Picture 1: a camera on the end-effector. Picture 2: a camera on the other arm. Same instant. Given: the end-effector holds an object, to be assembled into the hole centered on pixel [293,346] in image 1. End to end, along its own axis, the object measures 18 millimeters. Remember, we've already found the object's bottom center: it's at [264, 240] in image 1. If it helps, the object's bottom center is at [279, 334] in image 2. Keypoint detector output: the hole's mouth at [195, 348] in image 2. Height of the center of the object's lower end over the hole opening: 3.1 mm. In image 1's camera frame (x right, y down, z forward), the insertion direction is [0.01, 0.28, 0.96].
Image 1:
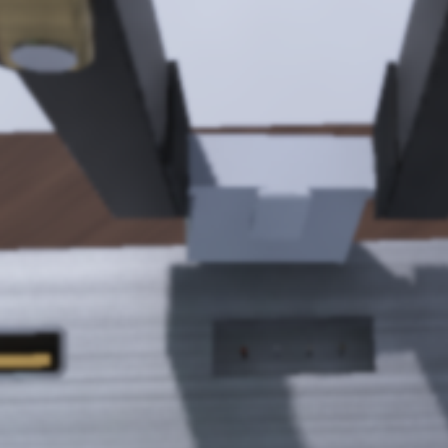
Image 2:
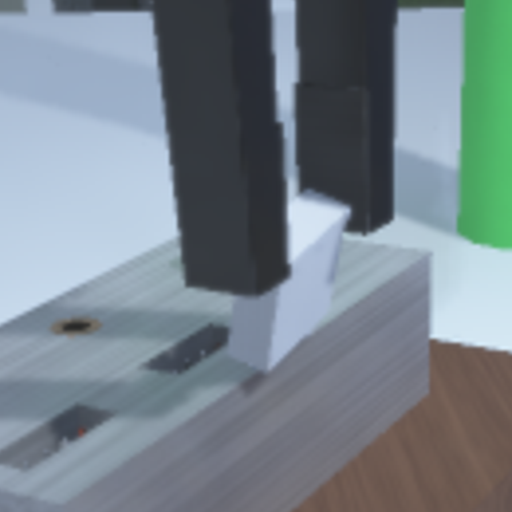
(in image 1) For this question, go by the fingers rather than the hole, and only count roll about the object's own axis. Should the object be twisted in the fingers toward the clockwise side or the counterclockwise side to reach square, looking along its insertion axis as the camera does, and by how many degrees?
the clockwise side, 4 degrees
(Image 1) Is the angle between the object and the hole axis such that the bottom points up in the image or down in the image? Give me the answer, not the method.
down
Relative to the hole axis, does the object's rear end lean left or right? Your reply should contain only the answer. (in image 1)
right
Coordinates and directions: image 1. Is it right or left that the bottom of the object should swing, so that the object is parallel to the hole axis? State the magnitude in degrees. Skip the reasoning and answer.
right, 7 degrees
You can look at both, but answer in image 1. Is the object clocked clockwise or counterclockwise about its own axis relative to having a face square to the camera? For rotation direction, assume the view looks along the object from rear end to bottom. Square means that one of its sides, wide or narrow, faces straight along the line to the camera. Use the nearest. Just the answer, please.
counterclockwise
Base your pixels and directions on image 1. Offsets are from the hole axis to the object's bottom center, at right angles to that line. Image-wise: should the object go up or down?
Down
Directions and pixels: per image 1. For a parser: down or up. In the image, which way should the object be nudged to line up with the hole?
down
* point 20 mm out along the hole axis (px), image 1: [295, 314]
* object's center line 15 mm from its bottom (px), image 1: [279, 173]
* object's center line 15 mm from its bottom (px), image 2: [292, 244]
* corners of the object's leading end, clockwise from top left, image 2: [226, 356], [290, 296], [328, 313], [266, 375]
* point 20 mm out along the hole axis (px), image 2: [183, 213]
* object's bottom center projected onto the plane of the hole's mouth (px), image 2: [279, 354]
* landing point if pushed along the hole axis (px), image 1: [264, 246]
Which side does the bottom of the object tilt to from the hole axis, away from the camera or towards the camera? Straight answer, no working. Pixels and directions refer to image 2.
away
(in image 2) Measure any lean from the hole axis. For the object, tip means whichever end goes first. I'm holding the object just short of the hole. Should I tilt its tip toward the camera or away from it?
Toward the camera.
